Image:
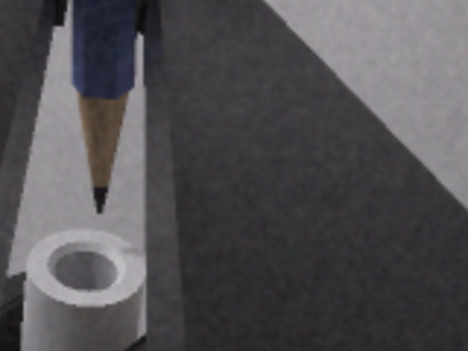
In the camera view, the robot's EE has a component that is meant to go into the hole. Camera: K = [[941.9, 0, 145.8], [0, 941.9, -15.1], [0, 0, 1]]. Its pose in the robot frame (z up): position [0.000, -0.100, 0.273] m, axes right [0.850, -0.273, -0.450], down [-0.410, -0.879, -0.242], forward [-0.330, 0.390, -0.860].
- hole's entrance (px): (86, 265)
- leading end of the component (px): (99, 212)
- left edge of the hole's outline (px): (54, 262)
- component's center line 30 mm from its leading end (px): (104, 24)
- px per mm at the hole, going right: 7.0
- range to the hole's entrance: 14.1 cm
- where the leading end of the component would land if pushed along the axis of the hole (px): (96, 248)
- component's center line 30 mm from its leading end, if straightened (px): (119, 23)
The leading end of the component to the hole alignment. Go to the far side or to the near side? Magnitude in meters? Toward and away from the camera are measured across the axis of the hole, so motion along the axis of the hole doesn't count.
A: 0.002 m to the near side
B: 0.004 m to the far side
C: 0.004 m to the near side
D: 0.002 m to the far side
C
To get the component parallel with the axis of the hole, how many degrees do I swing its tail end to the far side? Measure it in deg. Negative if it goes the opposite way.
1
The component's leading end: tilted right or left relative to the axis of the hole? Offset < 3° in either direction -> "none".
right
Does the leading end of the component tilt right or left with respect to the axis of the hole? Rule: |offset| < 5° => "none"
none
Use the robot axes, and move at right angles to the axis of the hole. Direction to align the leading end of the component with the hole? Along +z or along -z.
+z
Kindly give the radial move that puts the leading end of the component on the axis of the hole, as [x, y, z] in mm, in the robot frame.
[-0.2, -2.5, 3.6]
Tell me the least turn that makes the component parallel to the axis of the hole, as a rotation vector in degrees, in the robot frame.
[-1, 3, -2]
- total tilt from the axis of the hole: 4°
